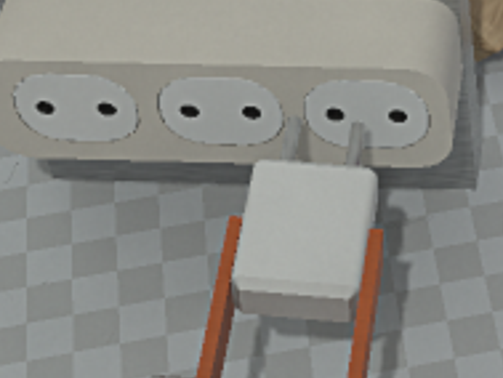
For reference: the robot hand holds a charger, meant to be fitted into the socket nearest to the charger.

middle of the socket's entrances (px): (366, 115)
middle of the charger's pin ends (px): (326, 121)
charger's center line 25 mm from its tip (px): (314, 193)
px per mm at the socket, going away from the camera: 2.2
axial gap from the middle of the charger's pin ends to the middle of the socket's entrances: 6.9 mm
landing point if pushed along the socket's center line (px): (330, 104)

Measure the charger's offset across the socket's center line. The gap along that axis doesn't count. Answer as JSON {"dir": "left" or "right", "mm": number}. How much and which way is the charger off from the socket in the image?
{"dir": "left", "mm": 11.2}

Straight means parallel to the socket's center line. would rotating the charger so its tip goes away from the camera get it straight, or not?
yes

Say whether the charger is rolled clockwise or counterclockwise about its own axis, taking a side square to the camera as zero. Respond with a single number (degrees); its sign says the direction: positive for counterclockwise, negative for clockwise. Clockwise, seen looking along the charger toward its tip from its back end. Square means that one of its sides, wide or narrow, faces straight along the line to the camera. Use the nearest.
7
